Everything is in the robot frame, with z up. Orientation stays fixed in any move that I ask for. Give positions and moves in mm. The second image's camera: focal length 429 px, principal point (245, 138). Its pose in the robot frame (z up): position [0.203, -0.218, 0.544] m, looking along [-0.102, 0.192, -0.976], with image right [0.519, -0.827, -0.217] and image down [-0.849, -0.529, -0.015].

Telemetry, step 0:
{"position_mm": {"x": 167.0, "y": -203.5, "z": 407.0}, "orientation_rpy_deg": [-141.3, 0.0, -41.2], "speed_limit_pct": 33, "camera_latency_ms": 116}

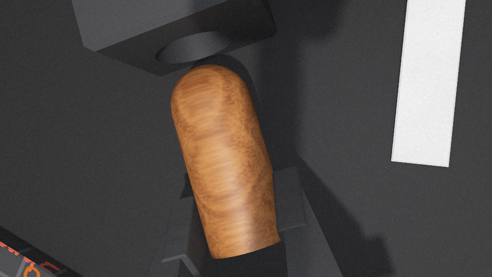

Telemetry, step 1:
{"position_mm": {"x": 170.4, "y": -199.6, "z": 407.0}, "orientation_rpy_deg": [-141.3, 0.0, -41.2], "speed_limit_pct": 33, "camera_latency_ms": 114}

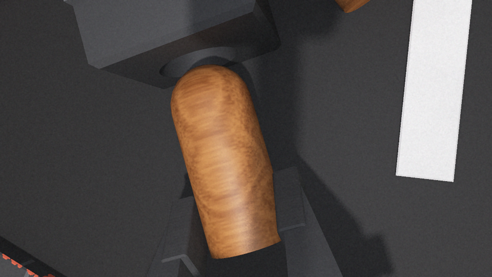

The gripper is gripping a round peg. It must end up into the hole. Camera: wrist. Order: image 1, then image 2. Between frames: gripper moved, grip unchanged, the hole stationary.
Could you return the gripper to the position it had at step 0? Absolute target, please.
{"x": 167.0, "y": -203.5, "z": 407.0}
